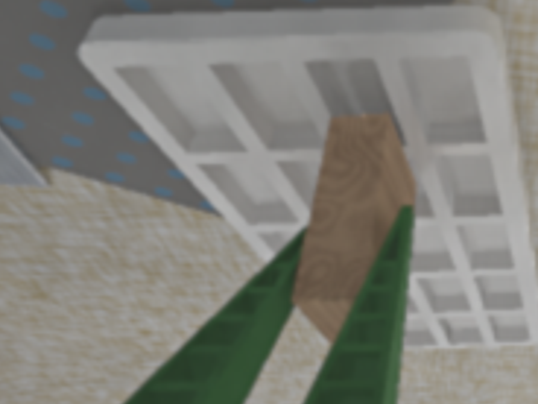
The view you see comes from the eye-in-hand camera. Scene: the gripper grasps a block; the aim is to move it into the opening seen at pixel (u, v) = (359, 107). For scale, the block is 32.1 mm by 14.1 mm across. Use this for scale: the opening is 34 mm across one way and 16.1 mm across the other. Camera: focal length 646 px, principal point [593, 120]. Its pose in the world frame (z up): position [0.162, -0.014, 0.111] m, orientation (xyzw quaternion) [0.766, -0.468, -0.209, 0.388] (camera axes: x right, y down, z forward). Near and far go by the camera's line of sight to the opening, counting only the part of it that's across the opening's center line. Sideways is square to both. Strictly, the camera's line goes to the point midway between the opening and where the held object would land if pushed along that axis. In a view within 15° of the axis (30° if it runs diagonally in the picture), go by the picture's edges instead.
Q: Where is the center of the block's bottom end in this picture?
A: [377, 152]
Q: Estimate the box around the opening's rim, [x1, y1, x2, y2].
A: [302, 58, 408, 148]
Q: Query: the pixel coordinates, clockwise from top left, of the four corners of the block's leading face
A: [330, 116], [389, 112], [417, 183], [366, 187]
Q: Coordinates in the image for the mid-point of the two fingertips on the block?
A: [371, 212]
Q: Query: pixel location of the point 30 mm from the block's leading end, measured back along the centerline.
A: [362, 256]
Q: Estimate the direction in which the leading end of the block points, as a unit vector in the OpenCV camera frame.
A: [-0.09, -0.78, 0.62]
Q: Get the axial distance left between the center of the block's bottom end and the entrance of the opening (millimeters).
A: 2.6 mm
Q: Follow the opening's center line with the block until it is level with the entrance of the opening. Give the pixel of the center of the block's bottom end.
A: [378, 144]
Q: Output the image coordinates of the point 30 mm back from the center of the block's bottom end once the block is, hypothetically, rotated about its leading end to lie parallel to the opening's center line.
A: [356, 257]
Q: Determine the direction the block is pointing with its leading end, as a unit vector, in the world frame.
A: [-0.03, 0.04, -1.00]
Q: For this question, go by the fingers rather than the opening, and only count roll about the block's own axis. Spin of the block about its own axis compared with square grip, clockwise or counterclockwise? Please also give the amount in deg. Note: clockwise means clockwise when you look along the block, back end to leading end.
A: 0.0°
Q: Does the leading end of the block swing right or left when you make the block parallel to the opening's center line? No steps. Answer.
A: right
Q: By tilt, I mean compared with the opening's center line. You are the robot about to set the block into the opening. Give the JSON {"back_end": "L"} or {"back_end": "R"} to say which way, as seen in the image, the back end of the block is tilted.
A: {"back_end": "R"}
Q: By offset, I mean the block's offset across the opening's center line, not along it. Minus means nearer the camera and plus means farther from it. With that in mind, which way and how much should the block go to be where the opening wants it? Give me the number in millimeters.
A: -14.6 mm
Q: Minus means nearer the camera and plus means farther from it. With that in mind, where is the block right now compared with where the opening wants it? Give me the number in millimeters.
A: +14.6 mm
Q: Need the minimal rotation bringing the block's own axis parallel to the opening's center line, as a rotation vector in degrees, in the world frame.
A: [-2, -2, 0]
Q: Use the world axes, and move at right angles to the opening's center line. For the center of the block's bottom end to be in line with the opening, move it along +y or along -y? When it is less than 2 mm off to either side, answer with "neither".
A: +y
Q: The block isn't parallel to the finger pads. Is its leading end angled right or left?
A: left
